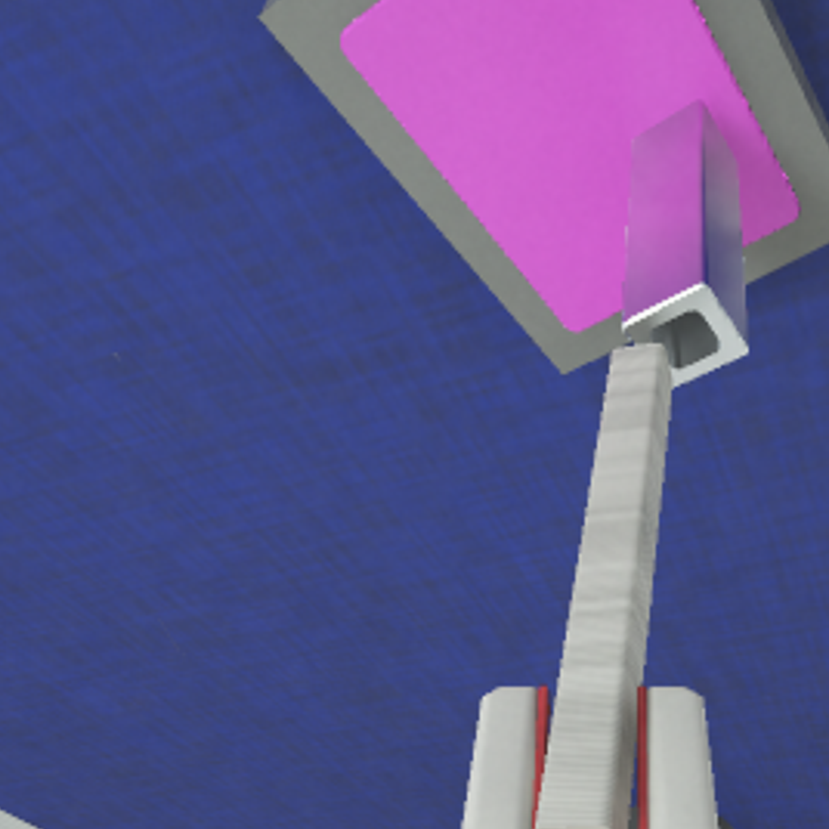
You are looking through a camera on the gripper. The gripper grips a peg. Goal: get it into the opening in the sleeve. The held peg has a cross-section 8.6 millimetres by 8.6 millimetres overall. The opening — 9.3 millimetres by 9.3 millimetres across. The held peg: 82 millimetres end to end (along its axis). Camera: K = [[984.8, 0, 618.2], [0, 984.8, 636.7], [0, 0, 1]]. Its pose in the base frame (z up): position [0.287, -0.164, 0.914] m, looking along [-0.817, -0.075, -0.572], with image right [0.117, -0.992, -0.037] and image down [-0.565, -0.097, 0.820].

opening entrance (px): [685, 340]
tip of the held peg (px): [642, 367]
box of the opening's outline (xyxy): [645, 306, 725, 372]
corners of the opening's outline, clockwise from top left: [645, 332], [697, 306], [725, 348], [675, 372]
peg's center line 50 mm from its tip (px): [610, 613]
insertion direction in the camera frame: [0.04, -0.82, 0.57]
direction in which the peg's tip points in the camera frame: [0.10, -0.80, 0.60]
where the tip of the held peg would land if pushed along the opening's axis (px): [643, 351]

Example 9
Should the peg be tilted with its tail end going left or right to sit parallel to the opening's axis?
right

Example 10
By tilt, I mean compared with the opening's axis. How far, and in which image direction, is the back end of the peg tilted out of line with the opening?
3.5° to the left

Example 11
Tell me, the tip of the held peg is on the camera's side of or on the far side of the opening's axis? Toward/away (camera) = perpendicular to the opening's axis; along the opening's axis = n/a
far side

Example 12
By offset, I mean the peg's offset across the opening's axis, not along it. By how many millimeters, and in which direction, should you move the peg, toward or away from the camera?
2 mm toward the camera

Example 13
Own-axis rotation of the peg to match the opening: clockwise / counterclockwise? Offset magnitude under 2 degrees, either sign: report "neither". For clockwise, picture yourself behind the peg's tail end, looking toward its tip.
counterclockwise

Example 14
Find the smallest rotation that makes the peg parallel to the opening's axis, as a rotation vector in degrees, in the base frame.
[4, -1, 0]

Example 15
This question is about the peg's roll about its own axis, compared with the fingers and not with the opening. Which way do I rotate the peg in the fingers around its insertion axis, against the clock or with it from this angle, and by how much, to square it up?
With the clock, 13.8°

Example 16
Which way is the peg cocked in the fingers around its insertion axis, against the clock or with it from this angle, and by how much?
Against the clock, 13.8°

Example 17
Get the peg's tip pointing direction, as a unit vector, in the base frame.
[-0.03, -0.06, -1.00]

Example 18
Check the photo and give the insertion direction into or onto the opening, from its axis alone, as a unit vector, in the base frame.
[0.00, 0.00, -1.00]

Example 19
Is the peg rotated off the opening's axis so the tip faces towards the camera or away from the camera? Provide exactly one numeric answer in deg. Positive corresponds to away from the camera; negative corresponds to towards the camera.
2.0

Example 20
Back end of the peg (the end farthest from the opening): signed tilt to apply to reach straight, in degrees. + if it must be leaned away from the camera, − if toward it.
2.0°

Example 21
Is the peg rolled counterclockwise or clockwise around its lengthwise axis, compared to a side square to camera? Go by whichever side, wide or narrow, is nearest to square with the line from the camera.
counterclockwise

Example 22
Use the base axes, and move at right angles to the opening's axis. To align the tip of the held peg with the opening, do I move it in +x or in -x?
+x
